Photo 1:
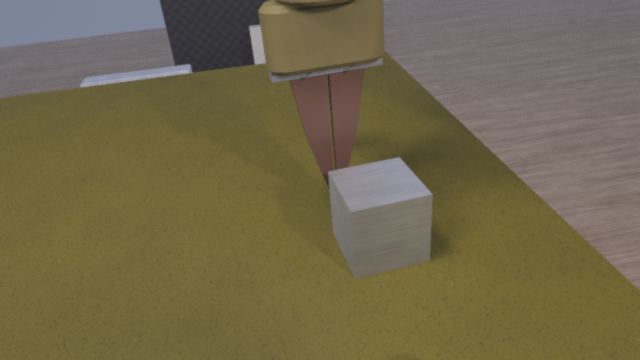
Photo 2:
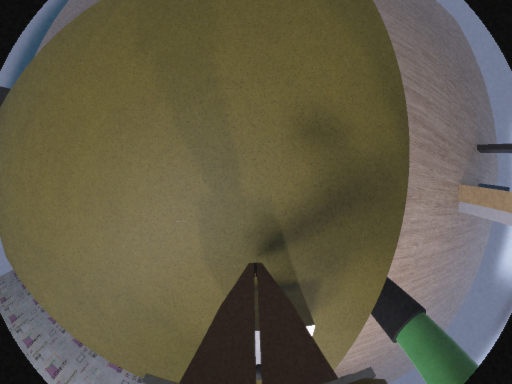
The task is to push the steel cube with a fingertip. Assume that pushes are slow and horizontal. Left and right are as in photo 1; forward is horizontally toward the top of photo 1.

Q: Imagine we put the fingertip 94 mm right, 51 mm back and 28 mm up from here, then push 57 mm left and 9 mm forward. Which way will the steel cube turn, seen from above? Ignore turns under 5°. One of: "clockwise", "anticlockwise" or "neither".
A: anticlockwise
